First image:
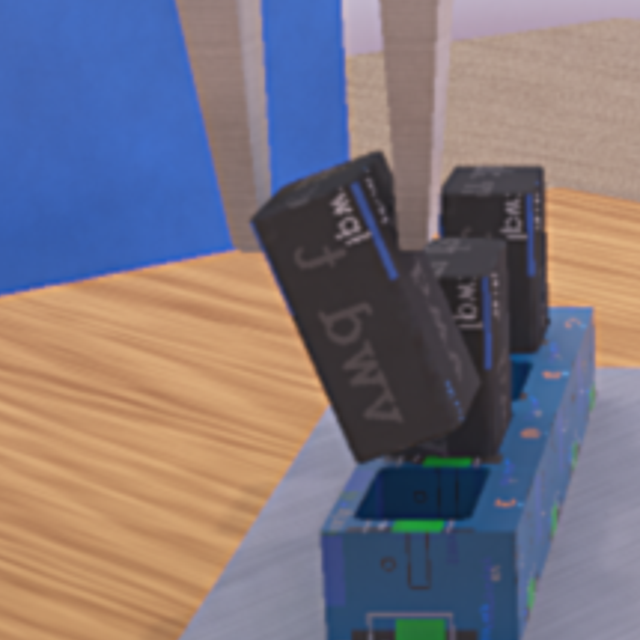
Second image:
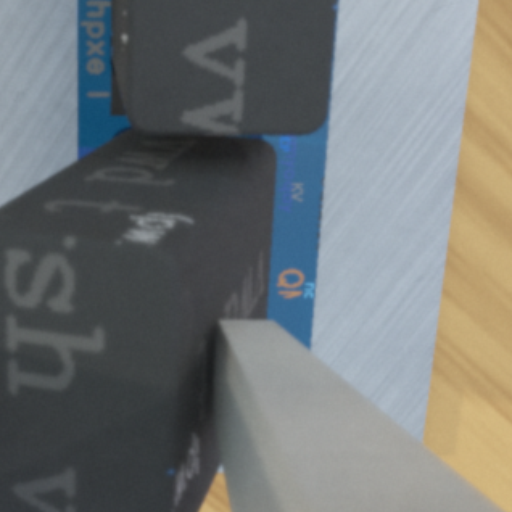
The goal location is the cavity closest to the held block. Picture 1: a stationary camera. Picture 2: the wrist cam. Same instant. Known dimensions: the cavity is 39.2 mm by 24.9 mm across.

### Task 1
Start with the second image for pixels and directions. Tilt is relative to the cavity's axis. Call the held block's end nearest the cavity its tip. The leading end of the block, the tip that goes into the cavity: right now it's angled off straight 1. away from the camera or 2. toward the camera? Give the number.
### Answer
1
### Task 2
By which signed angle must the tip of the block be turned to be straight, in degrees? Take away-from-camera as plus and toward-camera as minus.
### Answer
-7°
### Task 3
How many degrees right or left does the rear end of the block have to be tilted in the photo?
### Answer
19° right.
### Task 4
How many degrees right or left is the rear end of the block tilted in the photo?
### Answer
19° left.
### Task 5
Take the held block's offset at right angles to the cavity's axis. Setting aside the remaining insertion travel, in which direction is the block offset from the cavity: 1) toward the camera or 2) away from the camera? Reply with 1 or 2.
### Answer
1
